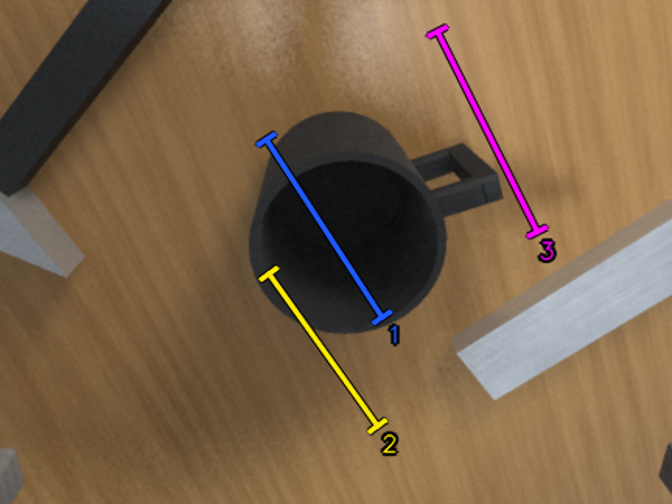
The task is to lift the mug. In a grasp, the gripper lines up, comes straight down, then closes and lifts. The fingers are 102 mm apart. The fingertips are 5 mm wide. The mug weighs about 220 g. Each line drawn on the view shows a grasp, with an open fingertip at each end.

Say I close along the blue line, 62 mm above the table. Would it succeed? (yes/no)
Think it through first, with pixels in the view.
Open fingertips: (266, 139) and (382, 317)
Way in: clear.
The fingers overlap it by 28 mm from their tips.
Width at the pads: 77 mm
Once gripped, the pads press on it about 10° from head-on.
Weight: about 220 g
Center of mass: (352, 202), 15 mm horizontally from the middle of where it's gripped
The pads can hold that.
Answer: yes
